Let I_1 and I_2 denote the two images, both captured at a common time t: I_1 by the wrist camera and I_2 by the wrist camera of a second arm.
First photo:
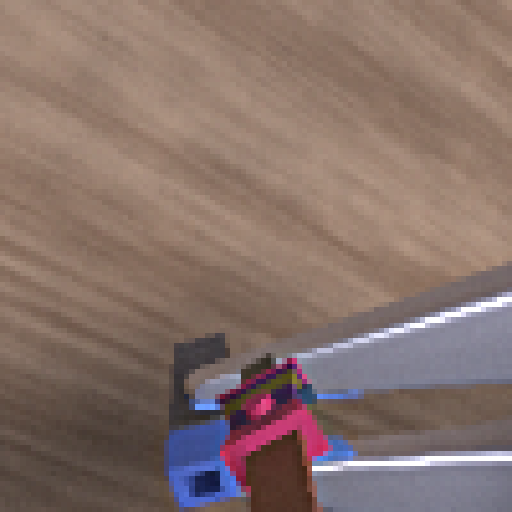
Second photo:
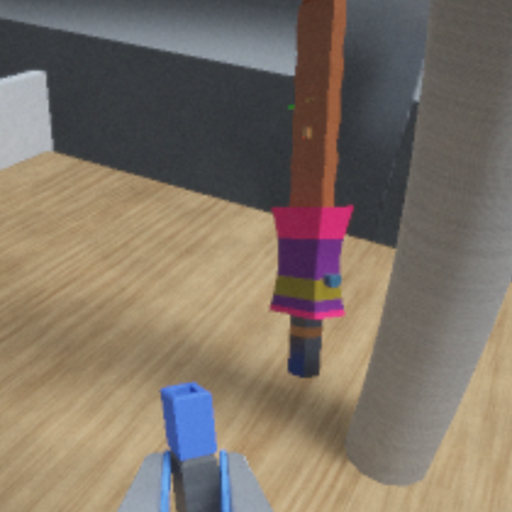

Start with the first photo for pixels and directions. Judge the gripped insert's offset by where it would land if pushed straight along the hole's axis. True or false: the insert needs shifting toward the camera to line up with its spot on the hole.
False
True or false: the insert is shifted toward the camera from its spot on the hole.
True
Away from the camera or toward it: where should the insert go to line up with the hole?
Away from it
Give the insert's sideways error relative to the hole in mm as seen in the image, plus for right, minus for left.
+7.5 mm
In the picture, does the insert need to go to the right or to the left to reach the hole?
It needs to go to the left.
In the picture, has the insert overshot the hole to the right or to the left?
It has overshot to the right.
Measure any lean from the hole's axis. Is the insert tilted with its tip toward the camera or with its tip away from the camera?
It's tilted 5.5° with its tip away from the camera.
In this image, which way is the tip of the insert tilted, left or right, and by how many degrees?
Left, 1.8 degrees
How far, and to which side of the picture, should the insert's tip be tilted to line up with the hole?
1.8° to the right
